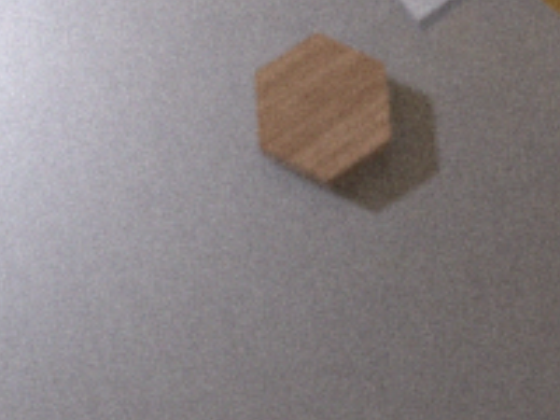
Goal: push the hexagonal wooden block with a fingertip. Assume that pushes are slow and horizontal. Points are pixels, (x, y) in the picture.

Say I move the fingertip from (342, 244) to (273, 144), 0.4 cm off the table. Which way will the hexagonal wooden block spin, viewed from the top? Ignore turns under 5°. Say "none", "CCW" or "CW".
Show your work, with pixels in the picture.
In the picture, it goes mostly up.
The center of mass is at (323, 110).
The push's line passes left of the center of mass.
Pushing up, left of the center of mass, turns it clockwise.
Answer: CW
